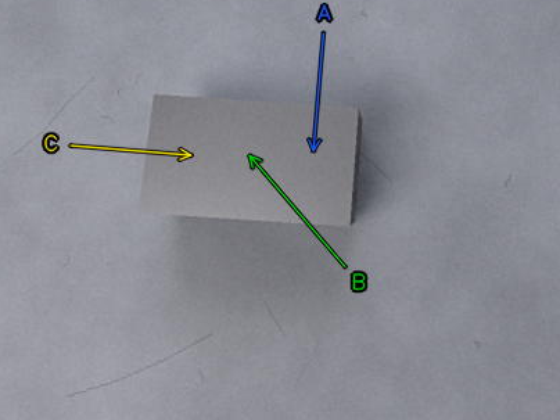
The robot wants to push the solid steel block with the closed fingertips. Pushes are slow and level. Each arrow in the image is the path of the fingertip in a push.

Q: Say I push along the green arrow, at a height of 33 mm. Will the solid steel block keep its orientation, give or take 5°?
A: No
